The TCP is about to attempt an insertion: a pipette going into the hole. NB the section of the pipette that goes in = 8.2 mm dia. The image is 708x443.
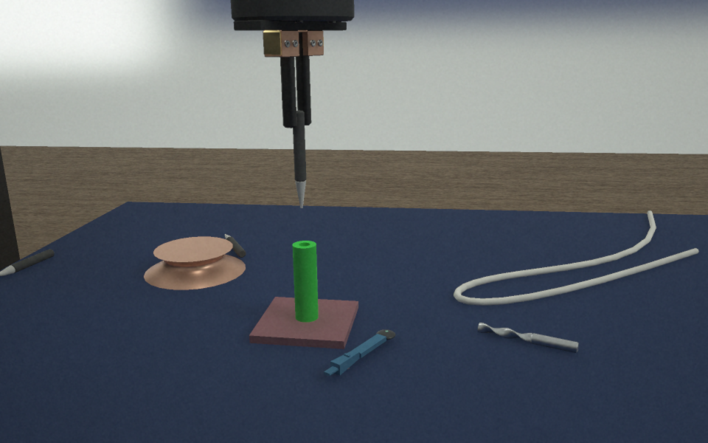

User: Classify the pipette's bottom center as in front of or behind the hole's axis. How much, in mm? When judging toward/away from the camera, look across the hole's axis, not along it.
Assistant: Hard to tell from this view: somewhere between 2.0 mm in front and 8.0 mm behind. A closer look or another angle would help.
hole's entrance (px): x=304, y=244
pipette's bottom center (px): x=301, y=208
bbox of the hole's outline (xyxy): [298, 242, 310, 246]
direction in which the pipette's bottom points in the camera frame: [0.01, 0.96, 0.29]
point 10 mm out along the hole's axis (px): x=303, y=231
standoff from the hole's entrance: 28.3 mm
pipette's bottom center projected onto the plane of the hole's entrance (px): x=302, y=244
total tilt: 0°
